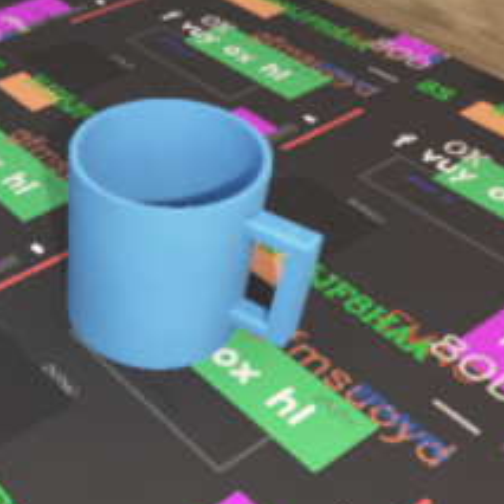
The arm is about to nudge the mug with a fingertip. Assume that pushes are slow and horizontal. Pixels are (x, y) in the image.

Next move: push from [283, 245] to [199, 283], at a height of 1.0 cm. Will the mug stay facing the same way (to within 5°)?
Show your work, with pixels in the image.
In the image, it goes mostly left.
The center of mass is at [170, 252]. Projected to the push's height, it's at [164, 296].
The push's line passes through the center of mass.
Pushing left, through the center of mass, slides it with almost no turn.
Answer: Yes.
